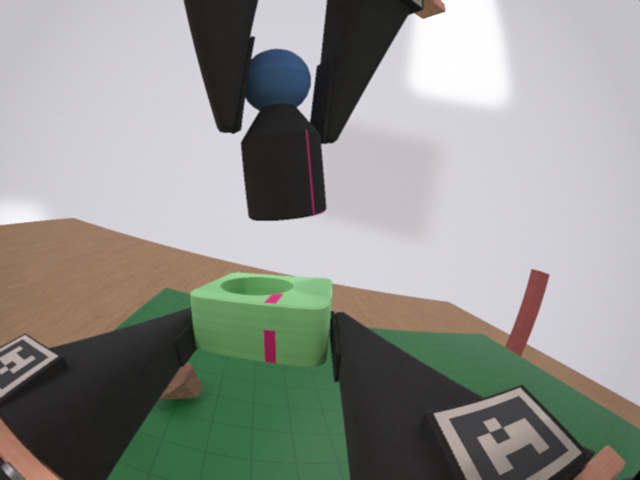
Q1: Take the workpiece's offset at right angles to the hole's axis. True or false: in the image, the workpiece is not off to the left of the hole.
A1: True

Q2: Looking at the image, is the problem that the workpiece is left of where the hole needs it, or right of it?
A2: It's right of it.

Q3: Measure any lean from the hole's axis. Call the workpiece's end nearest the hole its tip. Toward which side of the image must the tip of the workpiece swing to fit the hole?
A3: Left

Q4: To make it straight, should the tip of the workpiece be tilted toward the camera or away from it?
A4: The tip should be tilted 10° toward the camera.

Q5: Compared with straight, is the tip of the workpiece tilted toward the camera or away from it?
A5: The tip is tilted 10° away from the camera.

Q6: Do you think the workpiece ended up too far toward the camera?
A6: Yes
